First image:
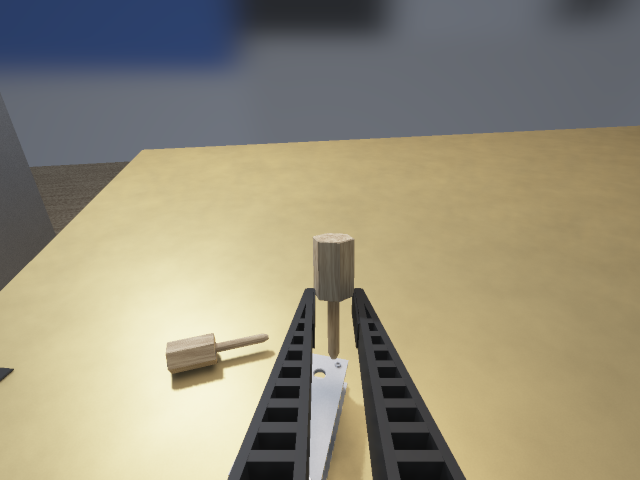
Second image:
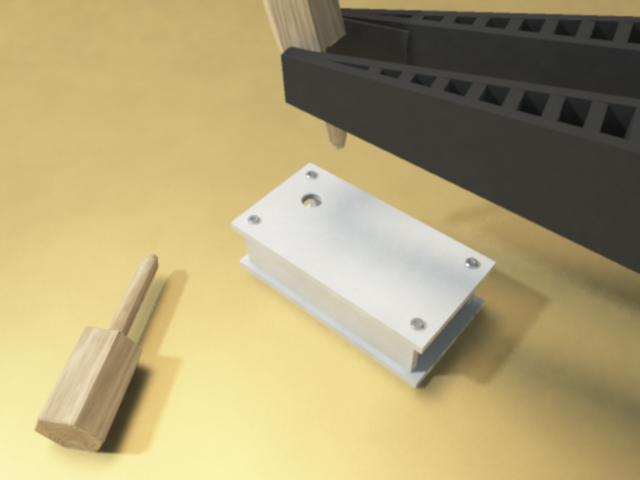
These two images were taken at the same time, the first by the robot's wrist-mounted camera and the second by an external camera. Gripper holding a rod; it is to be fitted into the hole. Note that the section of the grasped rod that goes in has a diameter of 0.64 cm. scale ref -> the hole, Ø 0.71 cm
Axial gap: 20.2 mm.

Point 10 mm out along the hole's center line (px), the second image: [310, 178]
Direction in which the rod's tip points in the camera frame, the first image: [0.01, 0.97, 0.23]
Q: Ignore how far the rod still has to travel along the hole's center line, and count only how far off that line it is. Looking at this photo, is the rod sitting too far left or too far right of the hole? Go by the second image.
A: It's sitting too far right.
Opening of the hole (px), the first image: [319, 373]
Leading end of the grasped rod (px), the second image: [339, 146]
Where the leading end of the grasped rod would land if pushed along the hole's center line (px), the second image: [340, 192]
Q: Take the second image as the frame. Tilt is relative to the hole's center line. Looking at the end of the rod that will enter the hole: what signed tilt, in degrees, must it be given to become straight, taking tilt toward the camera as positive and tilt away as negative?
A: -6°
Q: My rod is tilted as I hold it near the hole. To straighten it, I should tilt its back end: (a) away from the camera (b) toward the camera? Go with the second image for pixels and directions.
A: b
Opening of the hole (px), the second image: [312, 199]
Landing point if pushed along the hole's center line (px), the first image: [333, 384]
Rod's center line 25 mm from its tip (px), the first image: [333, 315]
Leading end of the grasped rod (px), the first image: [333, 357]
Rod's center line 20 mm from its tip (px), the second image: [325, 92]
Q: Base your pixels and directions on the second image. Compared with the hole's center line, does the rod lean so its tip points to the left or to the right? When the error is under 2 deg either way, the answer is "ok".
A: Right
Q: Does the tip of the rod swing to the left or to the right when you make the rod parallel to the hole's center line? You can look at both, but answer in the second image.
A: Left
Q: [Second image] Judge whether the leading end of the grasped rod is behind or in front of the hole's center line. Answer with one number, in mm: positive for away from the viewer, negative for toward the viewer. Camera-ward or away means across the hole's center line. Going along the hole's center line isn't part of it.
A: 3.2
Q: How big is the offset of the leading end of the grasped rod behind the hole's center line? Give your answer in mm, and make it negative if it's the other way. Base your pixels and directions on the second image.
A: 3.2
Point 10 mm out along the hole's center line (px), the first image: [319, 361]
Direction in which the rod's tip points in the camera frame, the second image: [0.25, 0.72, 0.64]
